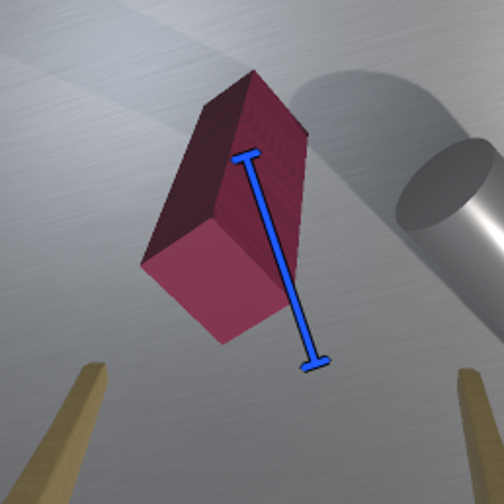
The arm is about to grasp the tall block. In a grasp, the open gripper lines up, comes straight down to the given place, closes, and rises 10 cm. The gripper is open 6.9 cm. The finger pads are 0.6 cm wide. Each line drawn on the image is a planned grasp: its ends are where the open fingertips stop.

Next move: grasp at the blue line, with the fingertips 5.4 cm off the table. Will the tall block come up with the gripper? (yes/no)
no
